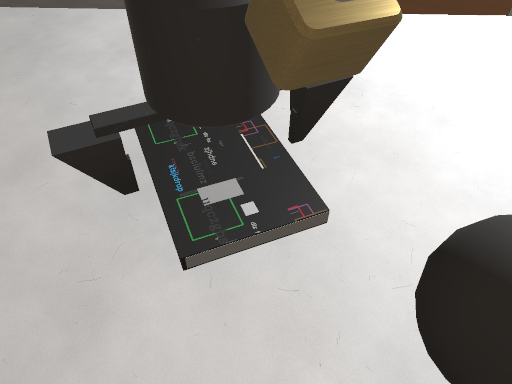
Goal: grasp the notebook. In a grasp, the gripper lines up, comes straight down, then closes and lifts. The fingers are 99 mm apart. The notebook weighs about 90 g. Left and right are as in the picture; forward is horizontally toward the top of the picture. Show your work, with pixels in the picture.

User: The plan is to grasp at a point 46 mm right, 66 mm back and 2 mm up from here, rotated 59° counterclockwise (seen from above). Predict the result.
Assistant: Open fingertips: (302, 349) and (303, 181)
Their height above the table: 7 mm
Way in: a finger hits the notebook at (300, 175).
Answer: A finger hits the notebook on the way in.
